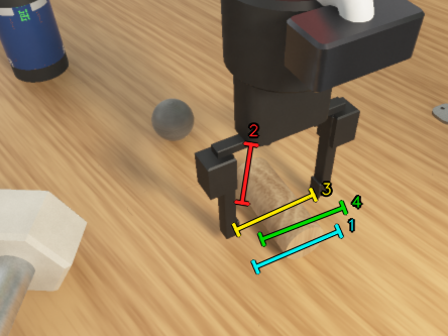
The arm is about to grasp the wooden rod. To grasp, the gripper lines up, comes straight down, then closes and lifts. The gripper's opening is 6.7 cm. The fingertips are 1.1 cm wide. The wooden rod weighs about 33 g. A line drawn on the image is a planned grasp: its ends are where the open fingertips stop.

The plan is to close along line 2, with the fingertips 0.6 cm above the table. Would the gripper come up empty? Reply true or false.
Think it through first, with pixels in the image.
Open fingertips: (242, 202) and (251, 144)
Way in: a finger hits the wooden rod at (248, 188).
Answer: true
